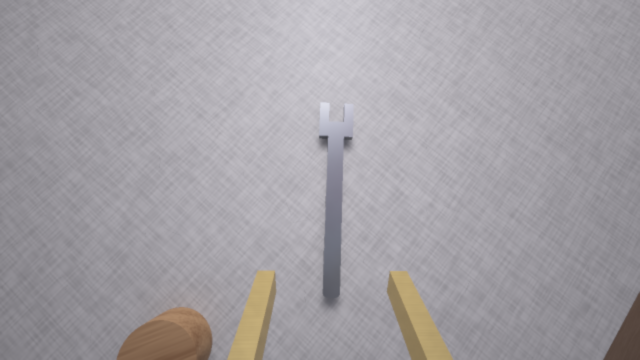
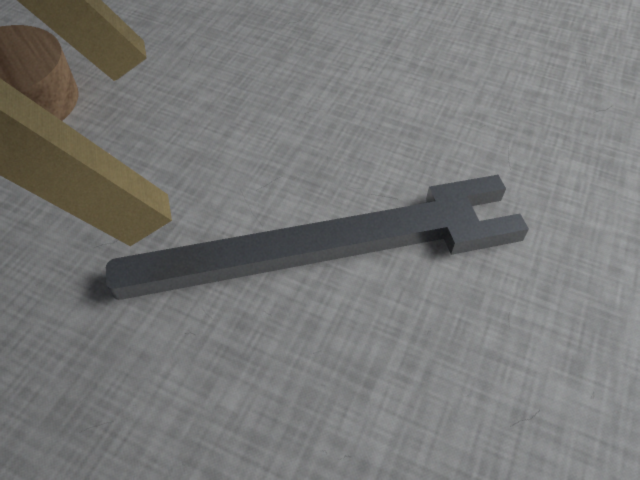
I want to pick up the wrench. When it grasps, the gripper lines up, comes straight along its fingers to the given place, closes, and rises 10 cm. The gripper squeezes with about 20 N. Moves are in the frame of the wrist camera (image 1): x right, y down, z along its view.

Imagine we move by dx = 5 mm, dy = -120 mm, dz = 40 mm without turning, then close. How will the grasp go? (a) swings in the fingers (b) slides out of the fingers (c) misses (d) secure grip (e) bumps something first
c
